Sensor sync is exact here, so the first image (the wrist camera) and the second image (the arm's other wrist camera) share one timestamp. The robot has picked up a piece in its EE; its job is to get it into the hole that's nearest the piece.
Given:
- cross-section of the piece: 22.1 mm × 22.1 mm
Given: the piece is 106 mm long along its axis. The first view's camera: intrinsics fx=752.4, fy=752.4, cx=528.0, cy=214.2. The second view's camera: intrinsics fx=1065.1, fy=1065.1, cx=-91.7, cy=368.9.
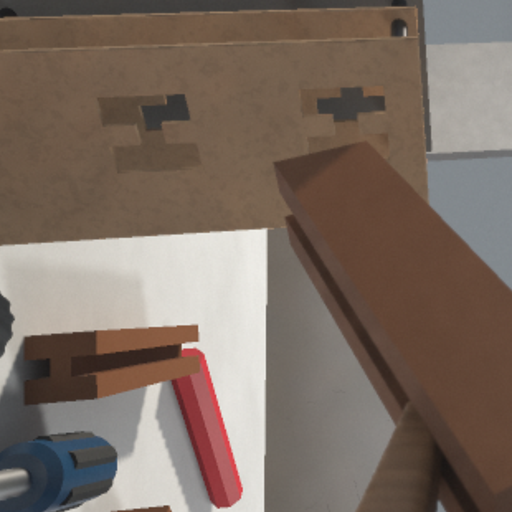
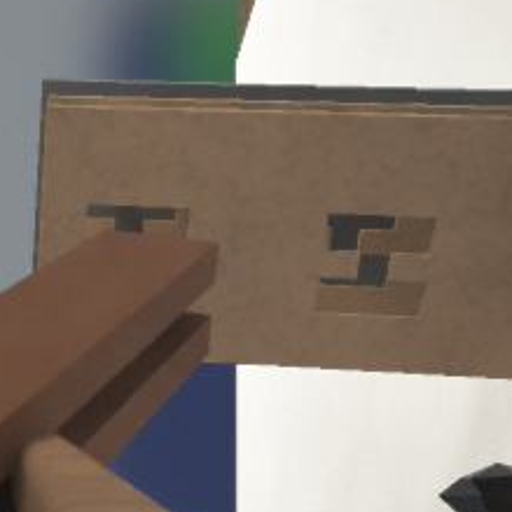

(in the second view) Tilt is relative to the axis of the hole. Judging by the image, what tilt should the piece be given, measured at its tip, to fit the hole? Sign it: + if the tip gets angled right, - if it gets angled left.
-22°

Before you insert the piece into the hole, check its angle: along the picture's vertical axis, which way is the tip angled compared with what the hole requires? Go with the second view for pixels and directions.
Up

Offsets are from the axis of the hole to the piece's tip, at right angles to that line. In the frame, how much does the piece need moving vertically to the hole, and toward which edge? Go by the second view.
1 mm, toward the bottom edge

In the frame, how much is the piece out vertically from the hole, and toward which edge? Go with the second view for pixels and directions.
1 mm, toward the top edge

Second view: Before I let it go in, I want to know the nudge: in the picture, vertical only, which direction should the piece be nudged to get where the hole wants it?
Down

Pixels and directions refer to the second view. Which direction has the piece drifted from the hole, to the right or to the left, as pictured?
It has drifted to the right.
